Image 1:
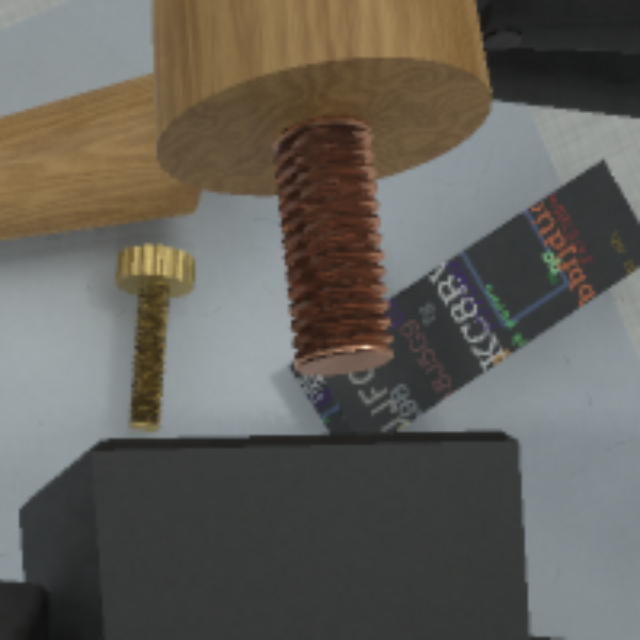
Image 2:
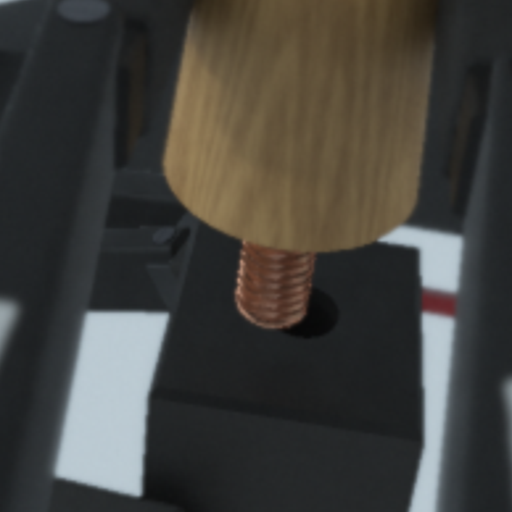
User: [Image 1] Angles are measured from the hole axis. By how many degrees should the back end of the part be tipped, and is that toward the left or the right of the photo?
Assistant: 2°, toward the right.

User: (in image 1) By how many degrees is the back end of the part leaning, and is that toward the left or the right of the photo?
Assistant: 2°, toward the left.

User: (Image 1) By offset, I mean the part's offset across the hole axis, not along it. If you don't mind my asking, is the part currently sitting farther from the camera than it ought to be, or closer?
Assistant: closer

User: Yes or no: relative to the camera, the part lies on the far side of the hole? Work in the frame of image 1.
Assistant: No

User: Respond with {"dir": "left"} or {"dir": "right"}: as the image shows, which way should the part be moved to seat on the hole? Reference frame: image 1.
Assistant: {"dir": "left"}

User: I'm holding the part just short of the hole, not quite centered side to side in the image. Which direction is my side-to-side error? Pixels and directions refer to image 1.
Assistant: Rightward.

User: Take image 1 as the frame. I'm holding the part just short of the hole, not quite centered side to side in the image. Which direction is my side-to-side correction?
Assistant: Leftward.
